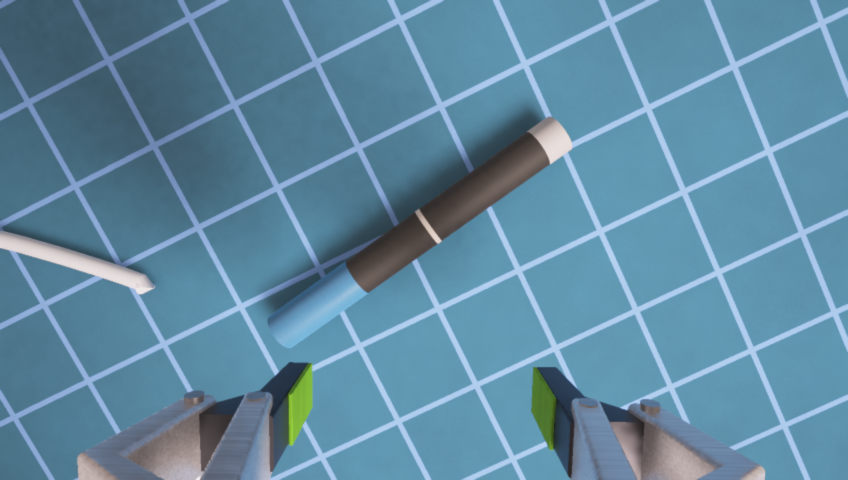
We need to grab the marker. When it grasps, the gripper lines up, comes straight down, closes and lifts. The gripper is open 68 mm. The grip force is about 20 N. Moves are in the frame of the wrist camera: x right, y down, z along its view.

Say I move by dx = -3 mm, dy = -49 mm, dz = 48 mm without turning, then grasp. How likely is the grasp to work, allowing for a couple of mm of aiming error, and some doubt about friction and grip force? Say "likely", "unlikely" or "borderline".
borderline

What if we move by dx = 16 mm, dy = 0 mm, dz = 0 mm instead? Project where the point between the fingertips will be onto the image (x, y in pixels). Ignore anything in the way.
(475, 387)

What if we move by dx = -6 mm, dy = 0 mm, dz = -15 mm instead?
(399, 404)

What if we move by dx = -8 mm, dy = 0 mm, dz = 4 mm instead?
(395, 382)
